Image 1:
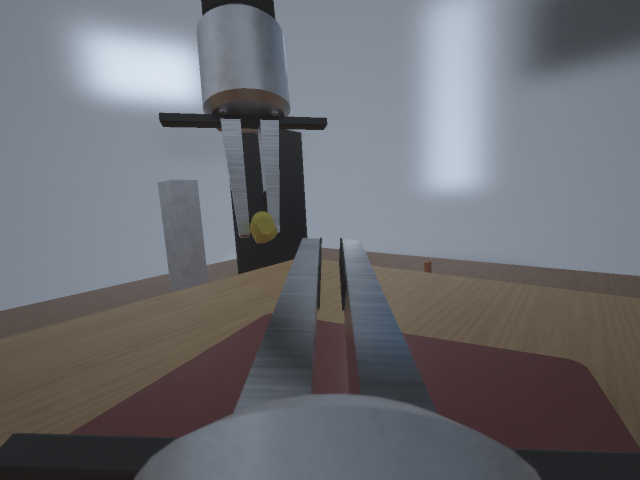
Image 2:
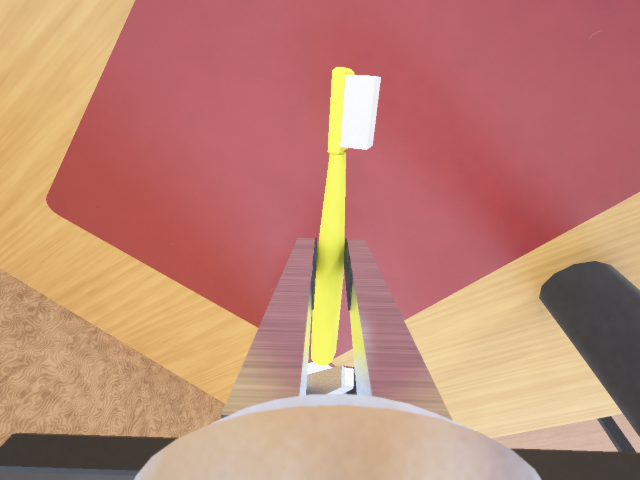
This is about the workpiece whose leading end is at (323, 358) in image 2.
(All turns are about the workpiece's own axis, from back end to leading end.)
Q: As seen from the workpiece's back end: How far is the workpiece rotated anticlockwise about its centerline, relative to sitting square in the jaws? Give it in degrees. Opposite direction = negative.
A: -19.2
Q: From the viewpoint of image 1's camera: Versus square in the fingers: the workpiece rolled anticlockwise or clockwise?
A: anticlockwise
